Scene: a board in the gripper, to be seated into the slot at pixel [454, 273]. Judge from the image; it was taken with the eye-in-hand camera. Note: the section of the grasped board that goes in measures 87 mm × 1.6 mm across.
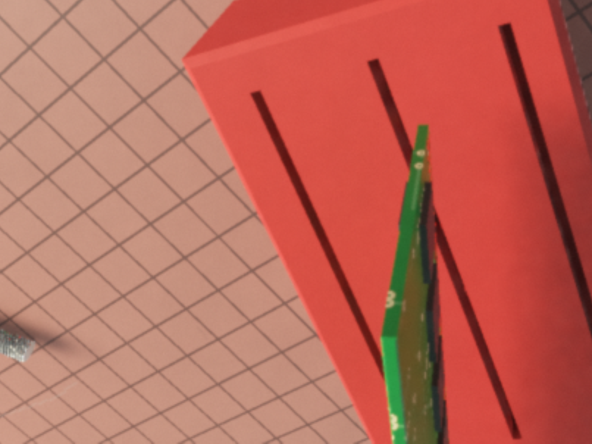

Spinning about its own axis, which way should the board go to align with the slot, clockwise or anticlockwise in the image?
It should go anticlockwise.

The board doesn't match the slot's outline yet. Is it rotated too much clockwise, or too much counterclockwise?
It's rotated too much clockwise.

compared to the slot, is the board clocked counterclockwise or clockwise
clockwise

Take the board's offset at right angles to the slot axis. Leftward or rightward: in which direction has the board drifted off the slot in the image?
Leftward

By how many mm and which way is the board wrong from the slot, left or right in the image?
2 mm left

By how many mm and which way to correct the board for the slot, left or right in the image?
2 mm right

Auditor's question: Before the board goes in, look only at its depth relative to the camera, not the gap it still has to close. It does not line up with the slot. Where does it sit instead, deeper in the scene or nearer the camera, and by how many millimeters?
Deeper in the scene, 7 mm

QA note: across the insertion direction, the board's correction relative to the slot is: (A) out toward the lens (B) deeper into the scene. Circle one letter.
A
